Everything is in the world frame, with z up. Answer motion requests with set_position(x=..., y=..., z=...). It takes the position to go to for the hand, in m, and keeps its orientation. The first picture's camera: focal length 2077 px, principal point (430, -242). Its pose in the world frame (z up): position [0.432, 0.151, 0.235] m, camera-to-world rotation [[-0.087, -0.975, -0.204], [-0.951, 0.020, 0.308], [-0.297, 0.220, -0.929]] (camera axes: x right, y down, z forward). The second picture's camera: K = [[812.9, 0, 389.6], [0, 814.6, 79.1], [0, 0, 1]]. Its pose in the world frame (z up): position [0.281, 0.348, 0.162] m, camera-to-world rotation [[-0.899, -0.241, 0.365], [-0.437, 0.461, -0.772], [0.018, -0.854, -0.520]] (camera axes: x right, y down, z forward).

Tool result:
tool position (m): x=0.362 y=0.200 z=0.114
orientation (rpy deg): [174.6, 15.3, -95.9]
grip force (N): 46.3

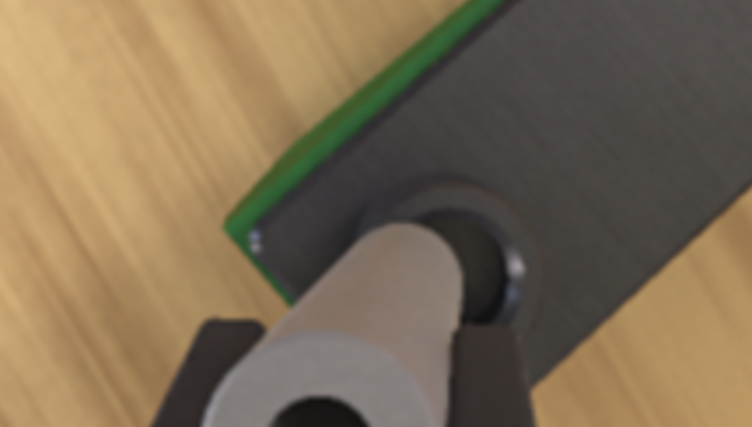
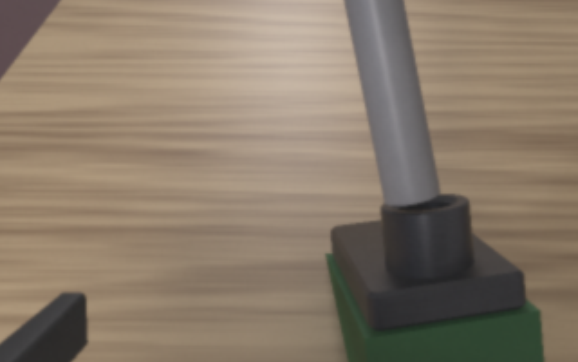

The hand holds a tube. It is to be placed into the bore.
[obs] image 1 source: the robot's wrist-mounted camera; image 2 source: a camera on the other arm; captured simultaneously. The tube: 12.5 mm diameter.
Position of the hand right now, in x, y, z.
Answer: x=0.362 y=0.200 z=0.114

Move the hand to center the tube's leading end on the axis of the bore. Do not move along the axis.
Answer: set_position(x=0.361, y=0.195, z=0.112)

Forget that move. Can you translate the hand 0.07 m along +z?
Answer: set_position(x=0.362, y=0.200, z=0.184)
